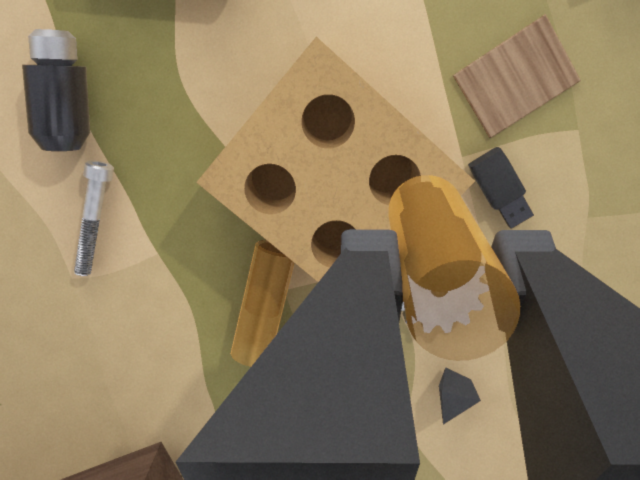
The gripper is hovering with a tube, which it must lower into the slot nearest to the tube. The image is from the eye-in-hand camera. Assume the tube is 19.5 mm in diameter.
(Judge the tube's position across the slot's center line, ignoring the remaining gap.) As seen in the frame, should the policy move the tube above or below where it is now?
Below

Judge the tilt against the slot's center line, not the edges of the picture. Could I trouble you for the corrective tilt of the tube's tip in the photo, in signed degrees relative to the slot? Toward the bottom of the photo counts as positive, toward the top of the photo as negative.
+4°

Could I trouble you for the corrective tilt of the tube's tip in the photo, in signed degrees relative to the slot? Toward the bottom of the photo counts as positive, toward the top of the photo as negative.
+4°

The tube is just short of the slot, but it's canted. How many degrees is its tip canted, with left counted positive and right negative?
-3°

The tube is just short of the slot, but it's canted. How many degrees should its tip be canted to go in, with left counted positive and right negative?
+3°

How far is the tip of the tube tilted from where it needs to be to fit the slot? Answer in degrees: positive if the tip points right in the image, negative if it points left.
+3°

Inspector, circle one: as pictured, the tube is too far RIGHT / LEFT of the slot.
Left

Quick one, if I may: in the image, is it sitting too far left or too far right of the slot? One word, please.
left

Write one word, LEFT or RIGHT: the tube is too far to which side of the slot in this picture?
LEFT
